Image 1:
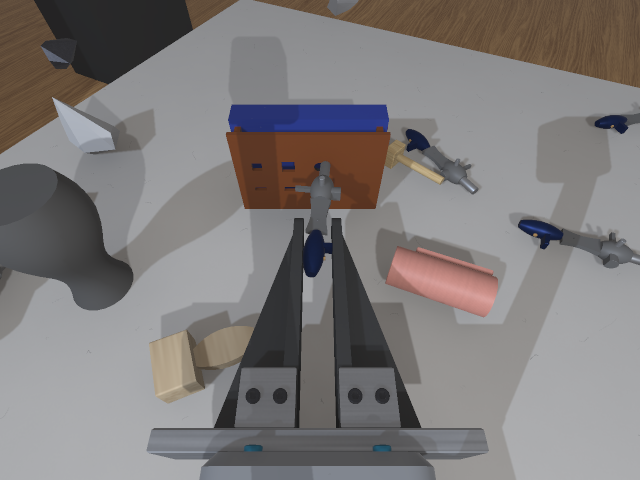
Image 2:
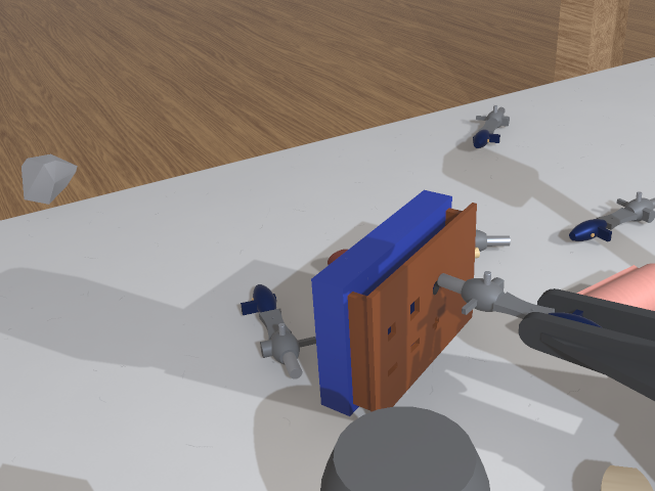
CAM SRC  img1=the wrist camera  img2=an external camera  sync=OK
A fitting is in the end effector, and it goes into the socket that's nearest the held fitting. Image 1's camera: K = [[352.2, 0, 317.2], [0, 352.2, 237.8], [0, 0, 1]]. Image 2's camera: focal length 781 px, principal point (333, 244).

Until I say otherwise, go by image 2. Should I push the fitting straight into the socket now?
No. Tilt the fitting's back end 4° toward the top of the picture and 5° to the far side, pivoting on its tip. Move the fitting 3 mm toward the bottom of the picture and 1 mm to the near side. Then push it straight in.
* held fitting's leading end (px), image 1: (325, 164)
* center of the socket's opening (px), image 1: (319, 167)
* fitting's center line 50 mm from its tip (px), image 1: (314, 247)
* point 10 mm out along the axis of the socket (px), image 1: (319, 181)
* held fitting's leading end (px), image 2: (441, 279)
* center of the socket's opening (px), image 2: (436, 287)
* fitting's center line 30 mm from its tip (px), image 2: (514, 306)
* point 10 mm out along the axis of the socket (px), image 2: (461, 294)
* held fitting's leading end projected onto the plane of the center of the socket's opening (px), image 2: (440, 279)
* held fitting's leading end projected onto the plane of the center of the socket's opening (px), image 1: (325, 164)
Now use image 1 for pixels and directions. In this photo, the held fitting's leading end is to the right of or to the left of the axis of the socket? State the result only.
right
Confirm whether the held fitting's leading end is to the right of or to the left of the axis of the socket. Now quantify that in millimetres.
right, 3 mm
